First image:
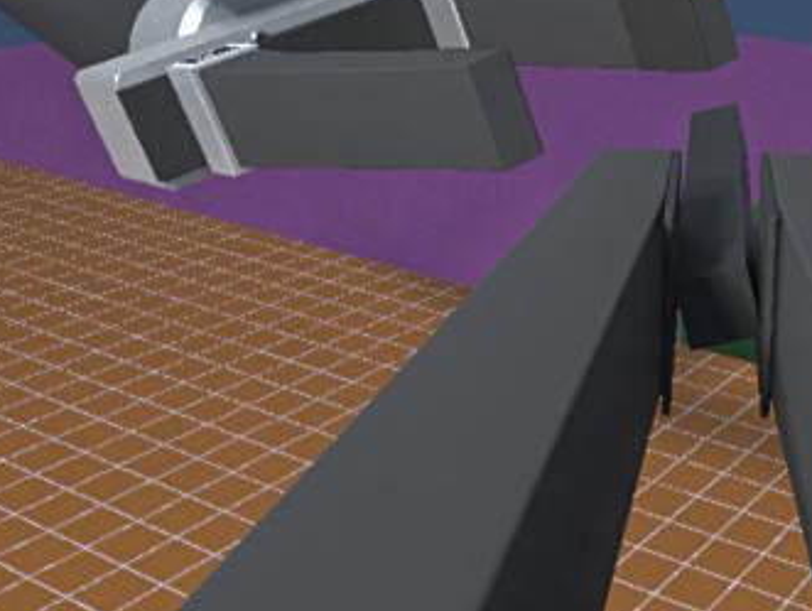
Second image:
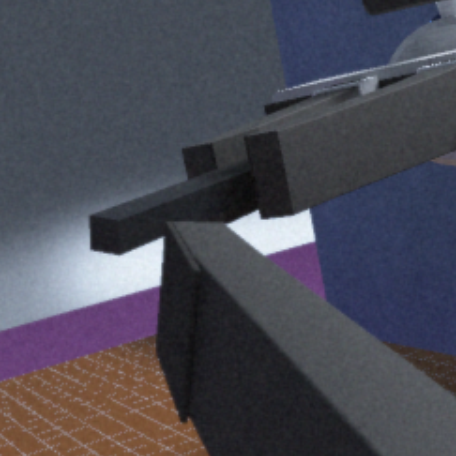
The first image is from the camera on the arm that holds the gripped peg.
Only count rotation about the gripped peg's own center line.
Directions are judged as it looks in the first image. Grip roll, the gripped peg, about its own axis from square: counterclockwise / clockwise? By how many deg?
counterclockwise, 15°
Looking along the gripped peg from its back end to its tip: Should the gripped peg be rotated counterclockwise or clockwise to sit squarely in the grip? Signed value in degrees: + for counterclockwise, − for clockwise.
-15
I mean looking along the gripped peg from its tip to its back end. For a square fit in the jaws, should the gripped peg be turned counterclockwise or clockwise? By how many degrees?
counterclockwise, 15°
